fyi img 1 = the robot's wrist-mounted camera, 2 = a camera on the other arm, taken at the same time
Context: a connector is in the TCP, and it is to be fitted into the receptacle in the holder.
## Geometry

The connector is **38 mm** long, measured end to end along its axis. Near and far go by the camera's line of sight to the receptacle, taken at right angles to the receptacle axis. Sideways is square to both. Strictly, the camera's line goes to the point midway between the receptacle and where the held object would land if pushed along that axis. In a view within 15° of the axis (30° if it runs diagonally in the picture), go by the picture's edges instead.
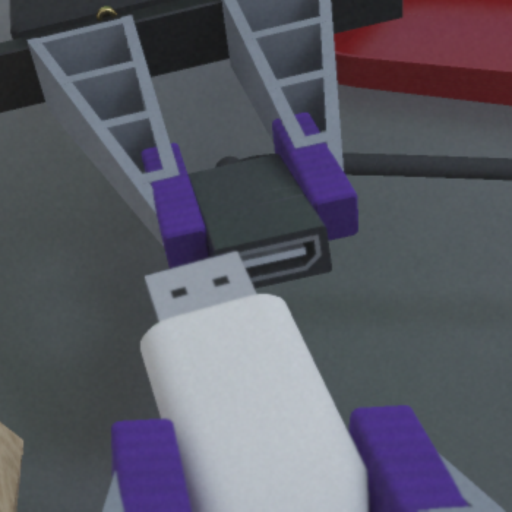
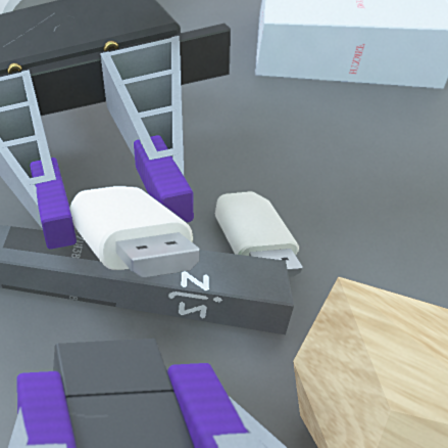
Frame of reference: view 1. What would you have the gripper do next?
Tilt the connector's rear end 2 deg left and 21 deg towards the camera, pivoting on its tip. Turn it 2 deg counterclockwise, as seen from its rear end. Move the connector 12.5 mm right and 12.6 mm away from the camera. Then slide it straight in.
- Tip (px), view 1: (191,271)
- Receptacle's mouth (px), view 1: (273,261)
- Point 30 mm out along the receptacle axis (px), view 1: (338,394)
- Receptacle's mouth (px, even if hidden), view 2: (103,356)
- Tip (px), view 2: (166,264)
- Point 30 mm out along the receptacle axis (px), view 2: (74,242)
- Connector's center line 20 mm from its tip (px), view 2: (127,226)
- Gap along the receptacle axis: 12.2 mm
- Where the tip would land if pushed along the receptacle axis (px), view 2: (188,315)
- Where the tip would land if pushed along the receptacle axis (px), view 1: (177,226)
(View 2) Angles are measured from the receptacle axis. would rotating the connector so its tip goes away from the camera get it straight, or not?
yes
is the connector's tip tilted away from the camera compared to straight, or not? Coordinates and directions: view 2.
no
